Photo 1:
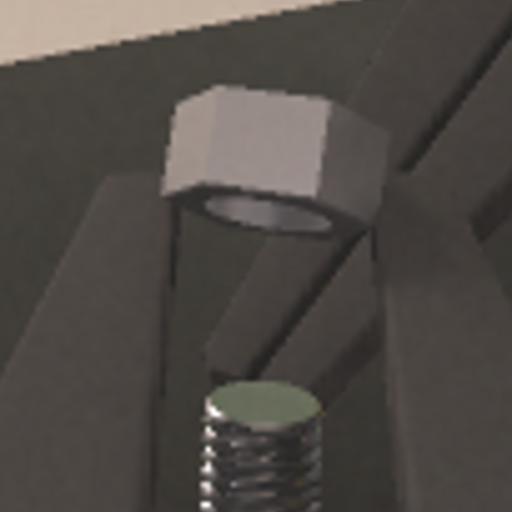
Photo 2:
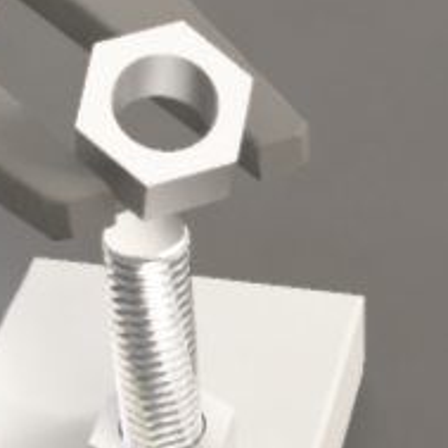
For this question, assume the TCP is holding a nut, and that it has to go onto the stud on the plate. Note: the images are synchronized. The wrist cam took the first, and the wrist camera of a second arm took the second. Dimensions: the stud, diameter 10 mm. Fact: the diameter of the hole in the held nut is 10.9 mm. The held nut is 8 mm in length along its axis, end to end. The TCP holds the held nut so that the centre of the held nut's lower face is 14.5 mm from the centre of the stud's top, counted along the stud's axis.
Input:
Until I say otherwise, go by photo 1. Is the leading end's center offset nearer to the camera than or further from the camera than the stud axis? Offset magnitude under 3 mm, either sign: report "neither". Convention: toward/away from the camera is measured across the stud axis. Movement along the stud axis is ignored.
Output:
further
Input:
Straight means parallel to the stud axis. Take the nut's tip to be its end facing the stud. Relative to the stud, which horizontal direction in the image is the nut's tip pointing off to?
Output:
Left
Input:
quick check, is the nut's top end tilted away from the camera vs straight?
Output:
yes
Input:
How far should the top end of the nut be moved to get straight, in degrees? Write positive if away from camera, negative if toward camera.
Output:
-30°
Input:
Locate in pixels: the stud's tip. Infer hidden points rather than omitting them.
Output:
(264, 402)
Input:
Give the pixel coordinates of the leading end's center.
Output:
(267, 214)
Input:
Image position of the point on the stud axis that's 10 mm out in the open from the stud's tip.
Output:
(268, 287)
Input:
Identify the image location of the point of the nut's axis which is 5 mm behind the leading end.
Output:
(275, 157)
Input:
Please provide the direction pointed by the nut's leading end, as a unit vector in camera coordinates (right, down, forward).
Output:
[-0.18, 0.93, -0.32]
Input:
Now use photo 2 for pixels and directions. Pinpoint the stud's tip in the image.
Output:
(144, 232)
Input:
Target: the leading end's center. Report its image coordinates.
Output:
(159, 142)
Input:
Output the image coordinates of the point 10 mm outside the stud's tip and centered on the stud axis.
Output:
(137, 155)
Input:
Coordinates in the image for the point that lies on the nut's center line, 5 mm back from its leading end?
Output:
(162, 119)
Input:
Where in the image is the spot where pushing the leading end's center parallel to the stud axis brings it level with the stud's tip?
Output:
(169, 256)
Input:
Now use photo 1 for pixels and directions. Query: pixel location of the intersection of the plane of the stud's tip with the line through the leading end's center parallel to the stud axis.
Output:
(260, 376)
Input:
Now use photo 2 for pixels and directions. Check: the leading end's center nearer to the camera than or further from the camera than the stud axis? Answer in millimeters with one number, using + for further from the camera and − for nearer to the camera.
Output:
-4.8
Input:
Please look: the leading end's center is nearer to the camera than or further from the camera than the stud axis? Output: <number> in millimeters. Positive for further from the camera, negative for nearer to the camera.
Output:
-4.8
